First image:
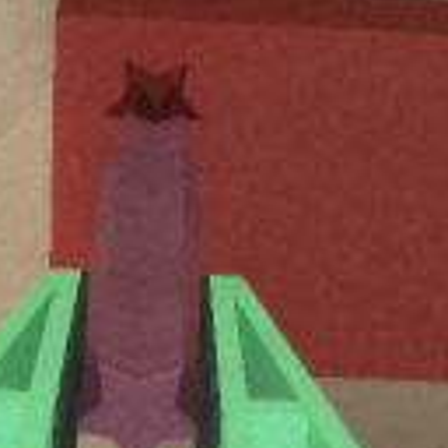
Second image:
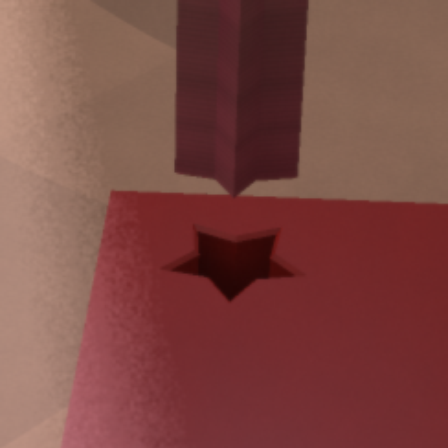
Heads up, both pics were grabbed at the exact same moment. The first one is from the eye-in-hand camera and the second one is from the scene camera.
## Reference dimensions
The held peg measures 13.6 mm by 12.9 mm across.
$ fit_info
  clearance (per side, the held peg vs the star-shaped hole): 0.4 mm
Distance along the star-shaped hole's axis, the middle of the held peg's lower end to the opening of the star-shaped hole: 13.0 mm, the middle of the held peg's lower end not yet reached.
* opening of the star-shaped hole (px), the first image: (154, 103)
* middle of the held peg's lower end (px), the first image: (152, 148)
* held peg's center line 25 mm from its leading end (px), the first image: (147, 240)
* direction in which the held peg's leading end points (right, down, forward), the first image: [-0.03, -0.35, 0.94]
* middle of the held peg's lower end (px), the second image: (237, 166)
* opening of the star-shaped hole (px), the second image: (233, 259)
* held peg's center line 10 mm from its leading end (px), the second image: (240, 86)
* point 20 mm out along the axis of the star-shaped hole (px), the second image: (239, 105)
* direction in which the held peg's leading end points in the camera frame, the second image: [0.04, 0.75, 0.66]
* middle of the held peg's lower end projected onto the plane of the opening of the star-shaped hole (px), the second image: (233, 264)
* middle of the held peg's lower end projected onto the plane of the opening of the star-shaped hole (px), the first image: (154, 109)
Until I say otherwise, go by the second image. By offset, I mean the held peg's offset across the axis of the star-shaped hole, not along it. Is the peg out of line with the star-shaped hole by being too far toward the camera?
Yes
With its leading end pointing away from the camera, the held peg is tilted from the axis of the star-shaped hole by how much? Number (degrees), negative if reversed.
0
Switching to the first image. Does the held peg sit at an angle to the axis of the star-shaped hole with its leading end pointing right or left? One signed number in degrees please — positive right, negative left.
0
